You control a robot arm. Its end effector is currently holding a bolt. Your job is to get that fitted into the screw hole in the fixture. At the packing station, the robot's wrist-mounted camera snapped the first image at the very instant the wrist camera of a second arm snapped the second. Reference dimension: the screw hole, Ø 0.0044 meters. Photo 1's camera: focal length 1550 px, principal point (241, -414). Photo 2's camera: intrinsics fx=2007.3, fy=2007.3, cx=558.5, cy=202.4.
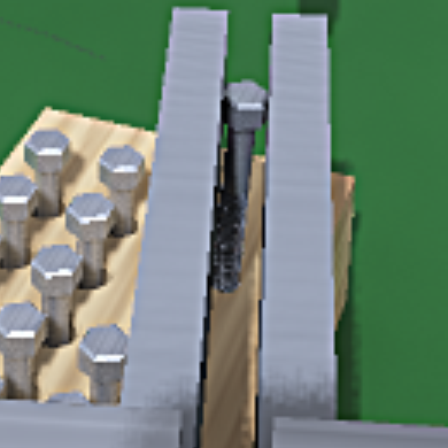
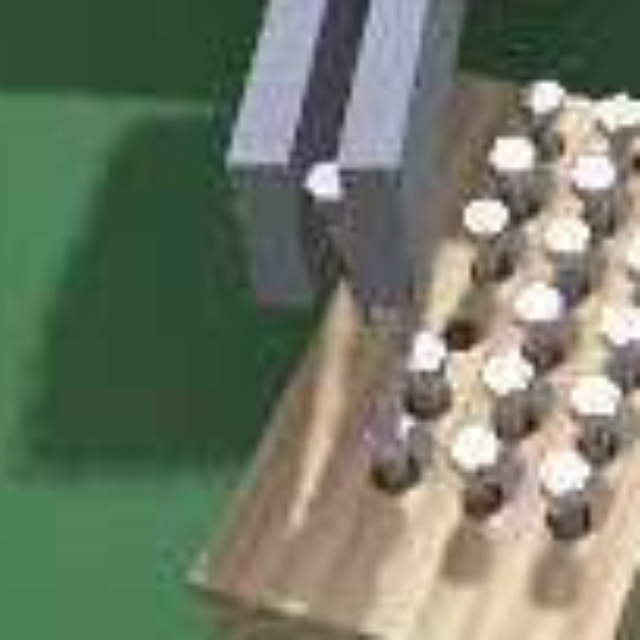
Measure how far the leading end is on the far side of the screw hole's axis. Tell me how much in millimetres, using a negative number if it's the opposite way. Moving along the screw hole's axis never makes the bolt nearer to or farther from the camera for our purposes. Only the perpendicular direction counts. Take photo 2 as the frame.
-1
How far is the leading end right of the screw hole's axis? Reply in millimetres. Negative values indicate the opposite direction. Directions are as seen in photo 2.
-9
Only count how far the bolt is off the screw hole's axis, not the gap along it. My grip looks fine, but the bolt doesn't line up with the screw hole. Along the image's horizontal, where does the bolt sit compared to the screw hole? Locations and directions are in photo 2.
To the left of it.
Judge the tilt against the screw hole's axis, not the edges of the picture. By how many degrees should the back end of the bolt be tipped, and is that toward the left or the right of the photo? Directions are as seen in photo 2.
3°, toward the right.
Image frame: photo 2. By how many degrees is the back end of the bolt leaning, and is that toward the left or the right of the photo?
3°, toward the left.
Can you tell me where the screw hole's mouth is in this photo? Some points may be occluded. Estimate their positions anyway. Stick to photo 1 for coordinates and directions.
(137, 350)
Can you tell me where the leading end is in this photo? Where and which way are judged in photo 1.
(224, 284)
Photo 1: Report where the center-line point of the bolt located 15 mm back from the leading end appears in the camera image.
(238, 157)
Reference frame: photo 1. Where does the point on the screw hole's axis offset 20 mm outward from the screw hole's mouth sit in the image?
(142, 182)
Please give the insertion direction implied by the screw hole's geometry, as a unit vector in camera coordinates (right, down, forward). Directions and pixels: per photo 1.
[-0.04, 0.97, 0.25]
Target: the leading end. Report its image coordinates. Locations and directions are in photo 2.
(369, 315)
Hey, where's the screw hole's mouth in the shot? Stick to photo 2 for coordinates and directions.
(460, 332)
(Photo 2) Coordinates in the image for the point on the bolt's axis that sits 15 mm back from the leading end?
(342, 226)
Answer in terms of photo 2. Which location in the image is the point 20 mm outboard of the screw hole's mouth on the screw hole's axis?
(443, 211)
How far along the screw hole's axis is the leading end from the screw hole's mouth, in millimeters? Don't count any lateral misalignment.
6 mm
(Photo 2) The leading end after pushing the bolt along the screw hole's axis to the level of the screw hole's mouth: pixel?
(376, 351)
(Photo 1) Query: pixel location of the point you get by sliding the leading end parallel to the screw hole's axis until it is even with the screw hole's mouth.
(222, 335)
